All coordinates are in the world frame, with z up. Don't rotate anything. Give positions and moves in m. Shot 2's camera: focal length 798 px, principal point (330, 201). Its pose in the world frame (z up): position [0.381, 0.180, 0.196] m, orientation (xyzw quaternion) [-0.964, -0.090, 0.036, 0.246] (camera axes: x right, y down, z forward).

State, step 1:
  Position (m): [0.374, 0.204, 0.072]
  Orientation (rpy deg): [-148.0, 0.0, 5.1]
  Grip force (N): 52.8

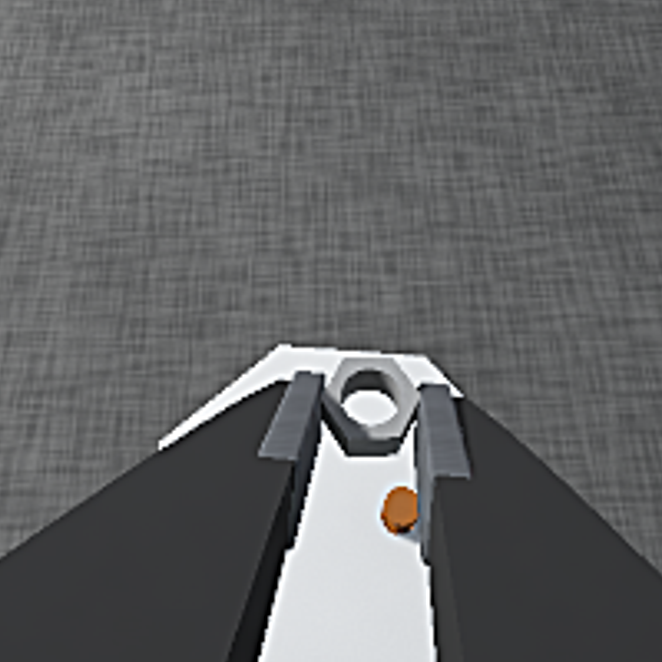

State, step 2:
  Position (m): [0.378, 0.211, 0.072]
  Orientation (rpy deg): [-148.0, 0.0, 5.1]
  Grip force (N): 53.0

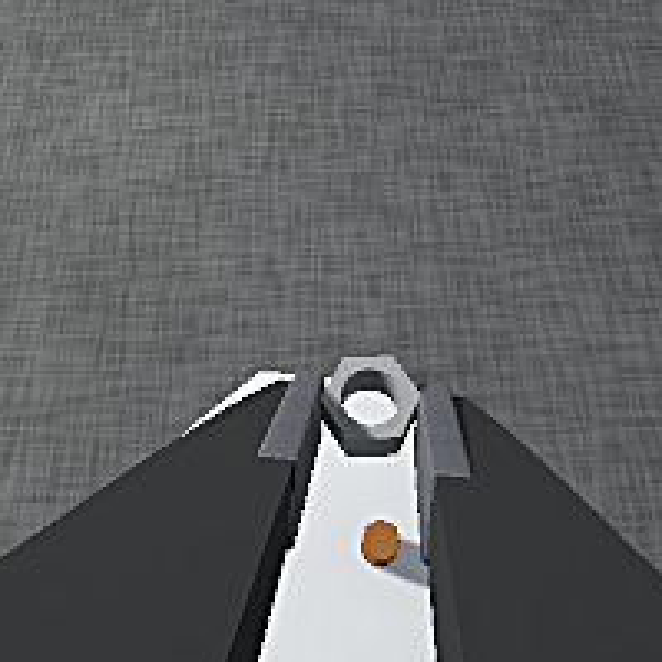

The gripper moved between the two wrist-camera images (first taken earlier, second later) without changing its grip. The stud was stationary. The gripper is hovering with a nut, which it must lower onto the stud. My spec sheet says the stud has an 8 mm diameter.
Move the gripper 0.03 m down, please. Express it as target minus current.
[0.000, 0.000, -0.030]
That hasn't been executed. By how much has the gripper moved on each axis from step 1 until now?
[0.004, 0.007, 0.000]
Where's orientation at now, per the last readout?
[-148.0, 0.0, 5.1]
